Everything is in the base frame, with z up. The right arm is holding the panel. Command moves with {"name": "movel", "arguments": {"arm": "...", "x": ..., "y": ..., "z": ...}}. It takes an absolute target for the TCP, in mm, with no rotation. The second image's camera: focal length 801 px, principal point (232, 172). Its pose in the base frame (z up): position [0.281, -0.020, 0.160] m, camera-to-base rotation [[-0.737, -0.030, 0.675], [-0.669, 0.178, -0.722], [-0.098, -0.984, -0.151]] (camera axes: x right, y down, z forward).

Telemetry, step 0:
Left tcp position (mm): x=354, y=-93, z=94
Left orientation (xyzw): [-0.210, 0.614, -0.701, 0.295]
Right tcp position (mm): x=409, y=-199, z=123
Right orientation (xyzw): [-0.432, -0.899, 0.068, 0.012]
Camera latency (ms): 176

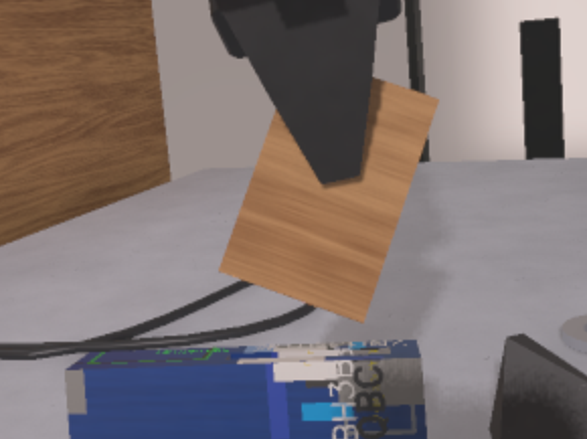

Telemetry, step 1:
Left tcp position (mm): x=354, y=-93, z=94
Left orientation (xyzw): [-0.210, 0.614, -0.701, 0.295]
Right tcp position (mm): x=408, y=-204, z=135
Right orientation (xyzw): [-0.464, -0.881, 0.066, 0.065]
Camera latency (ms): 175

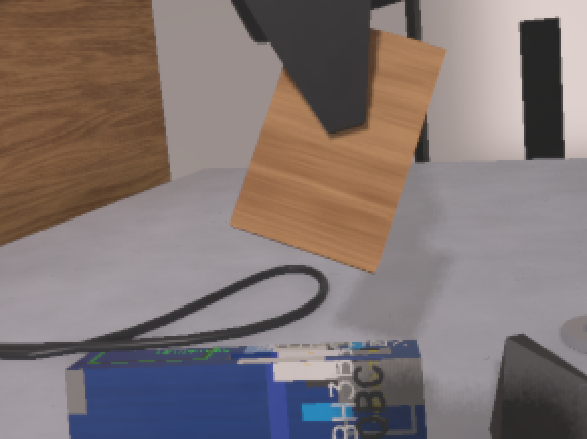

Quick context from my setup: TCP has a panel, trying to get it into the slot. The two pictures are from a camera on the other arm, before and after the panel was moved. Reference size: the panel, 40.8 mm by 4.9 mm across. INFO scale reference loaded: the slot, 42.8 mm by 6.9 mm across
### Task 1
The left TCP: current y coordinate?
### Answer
-93
